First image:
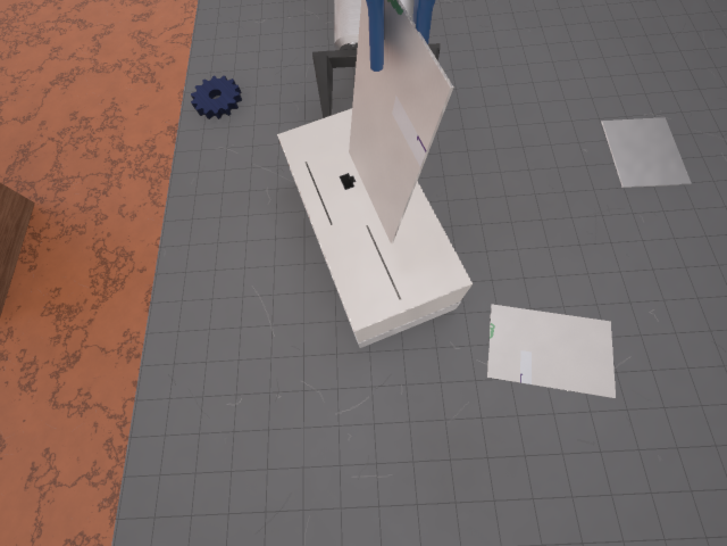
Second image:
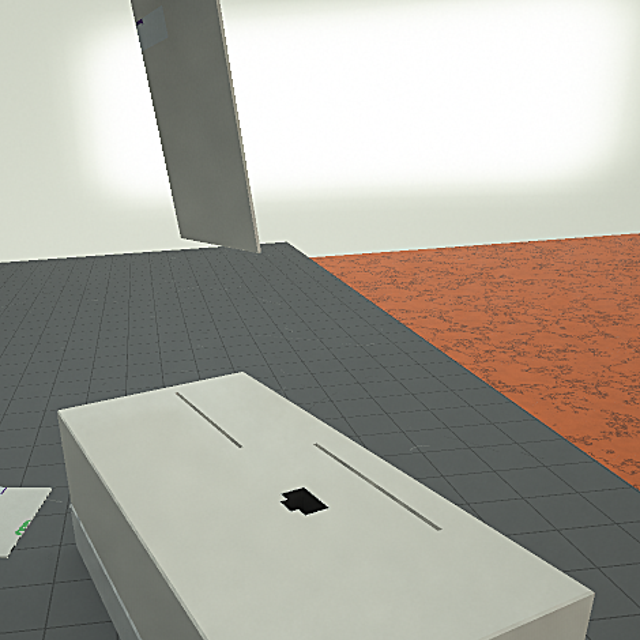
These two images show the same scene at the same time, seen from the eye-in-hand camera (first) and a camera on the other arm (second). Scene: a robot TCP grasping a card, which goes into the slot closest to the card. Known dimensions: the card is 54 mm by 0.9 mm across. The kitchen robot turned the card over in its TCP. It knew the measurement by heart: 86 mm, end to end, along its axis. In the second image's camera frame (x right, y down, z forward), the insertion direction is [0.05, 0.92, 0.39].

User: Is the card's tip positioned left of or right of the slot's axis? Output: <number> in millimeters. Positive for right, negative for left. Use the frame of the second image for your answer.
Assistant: 6.4
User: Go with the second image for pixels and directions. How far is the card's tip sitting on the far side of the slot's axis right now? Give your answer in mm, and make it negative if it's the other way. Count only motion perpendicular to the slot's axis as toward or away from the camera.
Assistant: -9.0
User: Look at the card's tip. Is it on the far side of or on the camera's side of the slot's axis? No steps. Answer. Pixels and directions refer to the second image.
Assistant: camera's side
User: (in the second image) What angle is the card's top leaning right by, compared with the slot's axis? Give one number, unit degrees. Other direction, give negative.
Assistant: -8
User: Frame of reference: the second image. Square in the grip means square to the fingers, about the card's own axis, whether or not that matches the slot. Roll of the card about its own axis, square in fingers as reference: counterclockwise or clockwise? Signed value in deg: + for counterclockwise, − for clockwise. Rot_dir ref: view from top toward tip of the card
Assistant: 24
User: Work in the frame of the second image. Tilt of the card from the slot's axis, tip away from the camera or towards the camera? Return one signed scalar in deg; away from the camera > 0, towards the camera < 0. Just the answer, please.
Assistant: 1
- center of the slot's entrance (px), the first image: (382, 261)
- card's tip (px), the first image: (369, 196)
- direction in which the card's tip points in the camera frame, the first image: [-0.09, 0.36, 0.93]
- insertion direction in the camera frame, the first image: [0.05, 0.35, 0.94]
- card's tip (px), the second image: (216, 244)
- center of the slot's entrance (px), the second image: (205, 417)
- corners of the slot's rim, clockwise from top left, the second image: (175, 393), (178, 393), (241, 445), (237, 446)
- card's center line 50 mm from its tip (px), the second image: (180, 59)
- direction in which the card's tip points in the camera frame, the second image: [0.20, 0.89, 0.40]
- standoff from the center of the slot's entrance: 59.9 mm
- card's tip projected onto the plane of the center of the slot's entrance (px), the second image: (224, 427)
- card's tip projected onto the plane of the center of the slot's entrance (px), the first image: (373, 247)
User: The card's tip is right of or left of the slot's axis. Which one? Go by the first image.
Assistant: left
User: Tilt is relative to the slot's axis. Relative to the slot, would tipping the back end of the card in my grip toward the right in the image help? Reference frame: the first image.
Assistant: No
